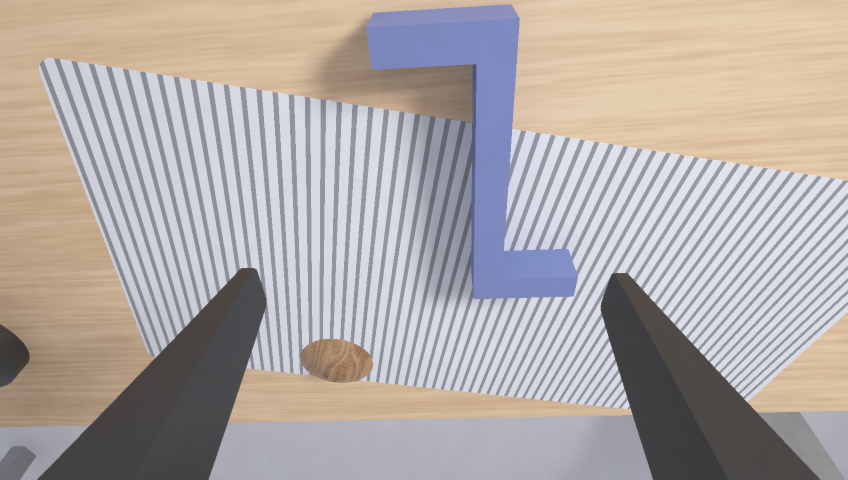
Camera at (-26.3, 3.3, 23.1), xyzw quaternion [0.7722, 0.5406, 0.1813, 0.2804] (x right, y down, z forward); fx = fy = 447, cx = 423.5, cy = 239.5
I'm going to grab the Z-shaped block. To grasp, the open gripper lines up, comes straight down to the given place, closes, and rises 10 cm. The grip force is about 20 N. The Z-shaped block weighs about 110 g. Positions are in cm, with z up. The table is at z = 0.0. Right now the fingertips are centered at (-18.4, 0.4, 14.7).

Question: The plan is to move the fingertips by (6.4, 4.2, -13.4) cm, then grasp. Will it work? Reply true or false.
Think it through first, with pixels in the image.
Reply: Open fingertips: (462, 174) and (625, 176)
Their height above the table: 1.3 cm
Way in: clear.
The fingers overlap it by 1.4 cm from their tips.
Width at the pads: 1.7 cm
Once gripped, the pads press on it head-on.
Weight: about 110 g
Center of mass: (489, 176), 0.1 cm horizontally from the middle of where it's gripped
The pads can hold that.
Answer: true
